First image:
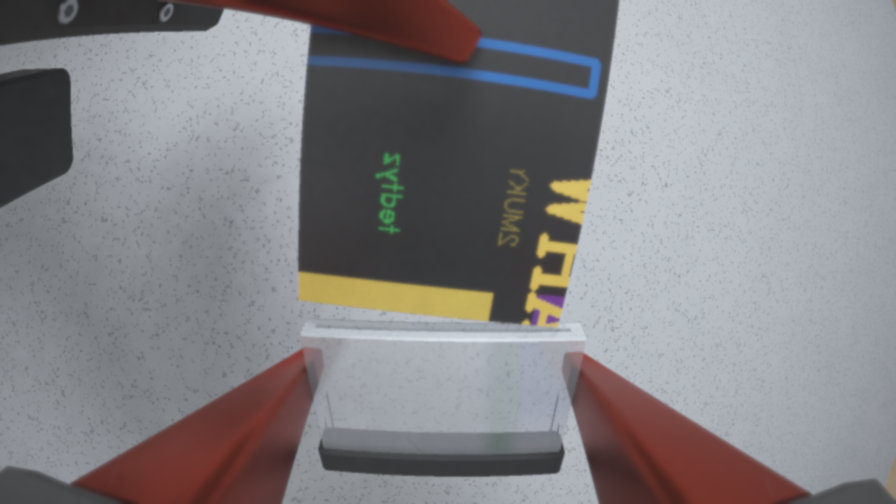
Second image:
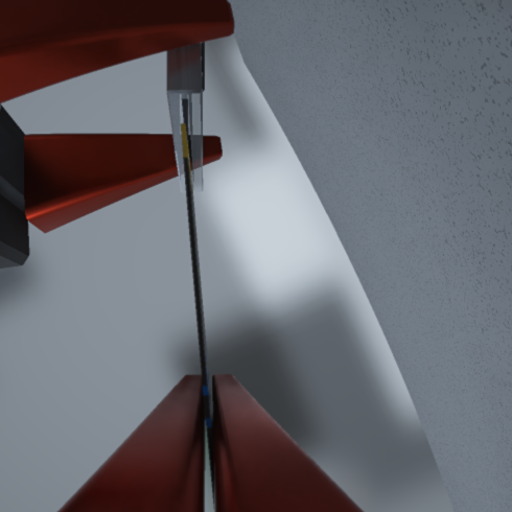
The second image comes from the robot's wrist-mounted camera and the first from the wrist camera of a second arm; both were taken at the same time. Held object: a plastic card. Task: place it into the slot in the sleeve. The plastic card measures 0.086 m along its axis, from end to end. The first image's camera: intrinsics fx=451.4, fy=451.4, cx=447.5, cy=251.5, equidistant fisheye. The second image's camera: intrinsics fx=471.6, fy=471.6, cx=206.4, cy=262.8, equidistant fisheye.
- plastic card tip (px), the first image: [429, 315]
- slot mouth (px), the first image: [443, 330]
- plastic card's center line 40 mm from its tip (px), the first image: [453, 113]
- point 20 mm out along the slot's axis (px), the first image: [444, 240]
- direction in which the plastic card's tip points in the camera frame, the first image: [-0.12, 0.93, 0.35]
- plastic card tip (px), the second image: [188, 163]
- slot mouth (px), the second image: [189, 154]
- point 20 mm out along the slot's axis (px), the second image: [190, 233]
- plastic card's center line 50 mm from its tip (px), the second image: [206, 378]
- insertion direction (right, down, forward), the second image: [-0.03, -0.98, 0.17]
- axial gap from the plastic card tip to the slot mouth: 3.7 mm
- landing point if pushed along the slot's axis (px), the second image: [187, 149]
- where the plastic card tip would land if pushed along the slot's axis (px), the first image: [429, 330]
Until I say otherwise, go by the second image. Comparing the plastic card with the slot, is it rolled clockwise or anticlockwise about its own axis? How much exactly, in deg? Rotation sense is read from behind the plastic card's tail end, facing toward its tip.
anticlockwise, 1°
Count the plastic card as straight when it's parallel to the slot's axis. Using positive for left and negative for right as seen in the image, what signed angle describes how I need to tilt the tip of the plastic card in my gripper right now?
-3°
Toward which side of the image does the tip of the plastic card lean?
Left
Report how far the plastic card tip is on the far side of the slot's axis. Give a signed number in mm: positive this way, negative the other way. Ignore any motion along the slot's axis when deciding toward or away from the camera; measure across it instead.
-2.9
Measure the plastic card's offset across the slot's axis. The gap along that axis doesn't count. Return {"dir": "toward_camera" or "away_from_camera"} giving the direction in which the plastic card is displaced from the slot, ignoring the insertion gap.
{"dir": "toward_camera"}
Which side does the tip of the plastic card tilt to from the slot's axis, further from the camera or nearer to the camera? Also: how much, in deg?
nearer, 6°
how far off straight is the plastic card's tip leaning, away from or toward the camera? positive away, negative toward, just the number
-6°
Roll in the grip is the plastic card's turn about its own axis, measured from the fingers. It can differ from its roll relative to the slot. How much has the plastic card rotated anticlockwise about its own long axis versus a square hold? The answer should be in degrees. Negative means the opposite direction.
0
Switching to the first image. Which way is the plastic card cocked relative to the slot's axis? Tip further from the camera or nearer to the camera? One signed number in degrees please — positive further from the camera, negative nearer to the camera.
-3
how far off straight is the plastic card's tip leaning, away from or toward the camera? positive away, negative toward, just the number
-3°
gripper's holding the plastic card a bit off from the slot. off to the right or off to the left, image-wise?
to the left
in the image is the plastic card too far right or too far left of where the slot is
too far left
